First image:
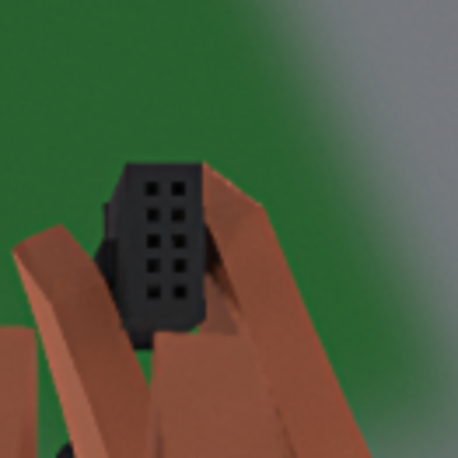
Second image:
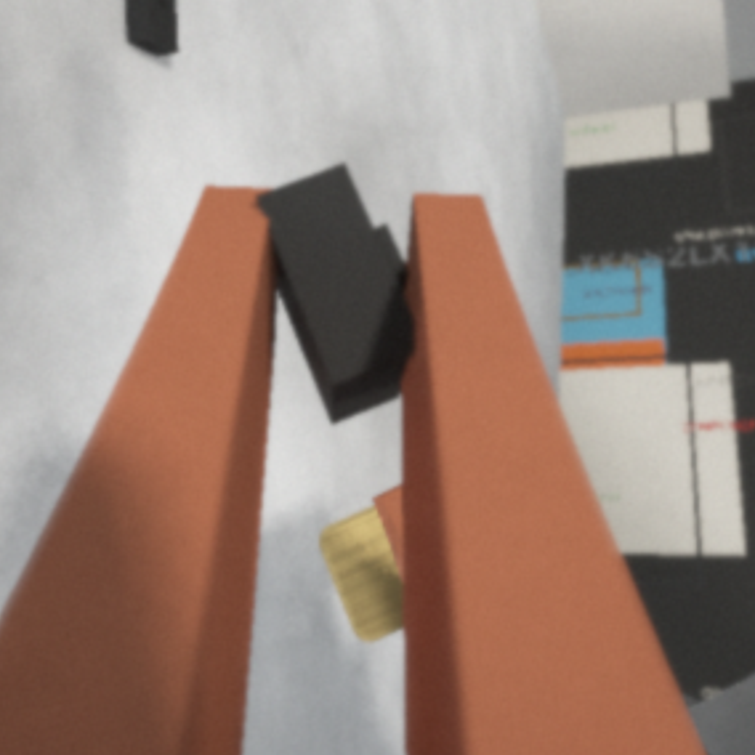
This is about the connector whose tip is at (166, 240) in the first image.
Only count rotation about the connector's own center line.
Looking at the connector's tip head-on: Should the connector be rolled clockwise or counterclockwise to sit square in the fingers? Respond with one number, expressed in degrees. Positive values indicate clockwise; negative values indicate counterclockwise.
-24

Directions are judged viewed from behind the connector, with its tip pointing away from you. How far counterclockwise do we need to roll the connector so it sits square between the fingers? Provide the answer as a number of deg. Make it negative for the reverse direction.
-24

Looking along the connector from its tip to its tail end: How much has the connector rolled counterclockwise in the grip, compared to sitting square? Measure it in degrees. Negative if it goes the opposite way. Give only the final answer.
-24

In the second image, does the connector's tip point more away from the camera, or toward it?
Away
